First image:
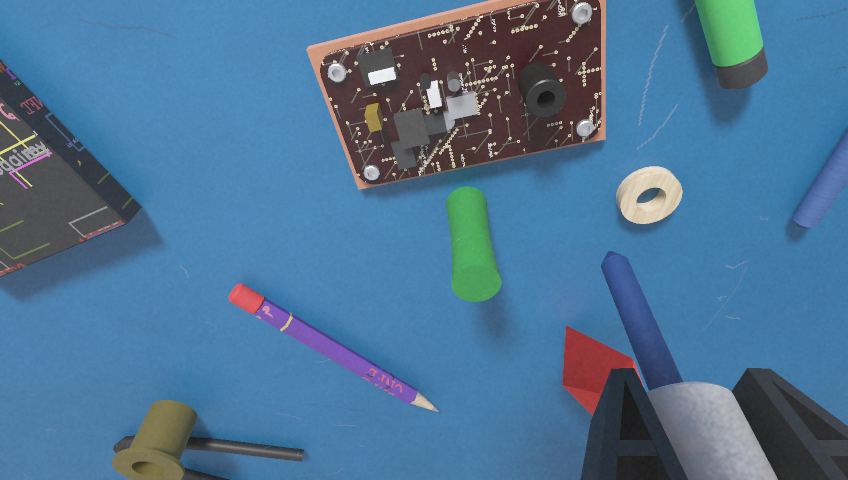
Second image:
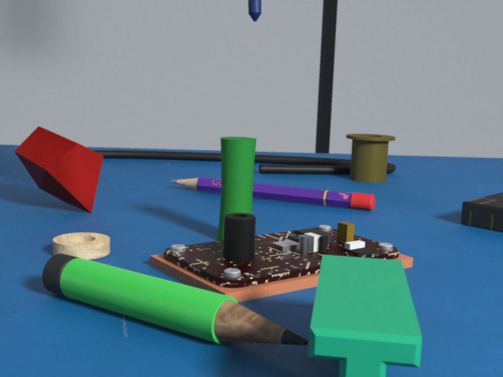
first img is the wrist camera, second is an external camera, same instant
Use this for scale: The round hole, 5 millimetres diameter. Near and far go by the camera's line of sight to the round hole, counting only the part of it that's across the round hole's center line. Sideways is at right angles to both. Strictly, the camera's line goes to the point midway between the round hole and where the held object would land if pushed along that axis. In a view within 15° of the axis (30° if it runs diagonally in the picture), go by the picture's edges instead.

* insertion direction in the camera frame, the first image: [0.00, -0.61, 0.79]
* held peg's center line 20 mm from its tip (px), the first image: [653, 356]
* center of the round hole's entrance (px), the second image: [240, 215]
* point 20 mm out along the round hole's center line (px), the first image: [562, 130]
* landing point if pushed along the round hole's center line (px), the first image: [535, 99]

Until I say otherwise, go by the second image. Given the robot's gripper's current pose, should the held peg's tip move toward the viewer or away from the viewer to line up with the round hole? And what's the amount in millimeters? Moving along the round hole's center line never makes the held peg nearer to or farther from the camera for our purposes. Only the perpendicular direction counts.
1.2 mm toward

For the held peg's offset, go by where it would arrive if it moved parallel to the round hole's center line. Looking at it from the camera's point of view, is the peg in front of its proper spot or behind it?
behind
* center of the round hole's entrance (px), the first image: [546, 99]
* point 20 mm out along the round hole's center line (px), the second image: [242, 159]
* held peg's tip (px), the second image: [255, 21]

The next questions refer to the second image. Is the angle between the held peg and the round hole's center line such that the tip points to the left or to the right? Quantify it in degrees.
3.2° right

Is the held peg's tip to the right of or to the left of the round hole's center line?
right

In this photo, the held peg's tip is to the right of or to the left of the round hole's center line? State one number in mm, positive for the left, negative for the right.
-2.8
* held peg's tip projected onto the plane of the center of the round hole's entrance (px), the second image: [248, 215]
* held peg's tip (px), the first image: [609, 252]
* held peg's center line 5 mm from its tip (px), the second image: [254, 6]

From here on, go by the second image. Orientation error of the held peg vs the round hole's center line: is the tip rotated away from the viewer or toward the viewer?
toward

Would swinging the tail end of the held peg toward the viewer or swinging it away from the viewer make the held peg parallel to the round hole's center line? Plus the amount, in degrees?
5.3° toward
